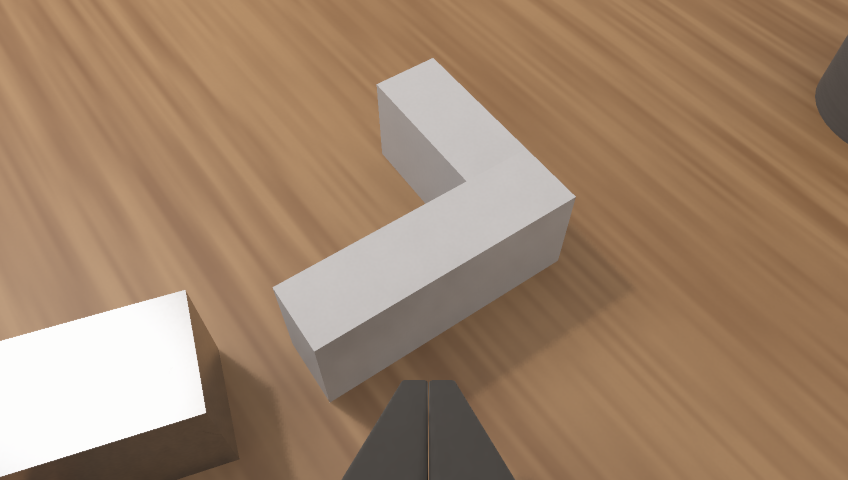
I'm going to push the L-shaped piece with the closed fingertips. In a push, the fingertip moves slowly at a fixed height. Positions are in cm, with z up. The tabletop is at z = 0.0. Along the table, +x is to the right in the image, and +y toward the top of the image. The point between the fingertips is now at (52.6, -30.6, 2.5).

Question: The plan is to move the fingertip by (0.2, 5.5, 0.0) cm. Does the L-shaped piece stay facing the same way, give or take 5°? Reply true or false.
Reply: false
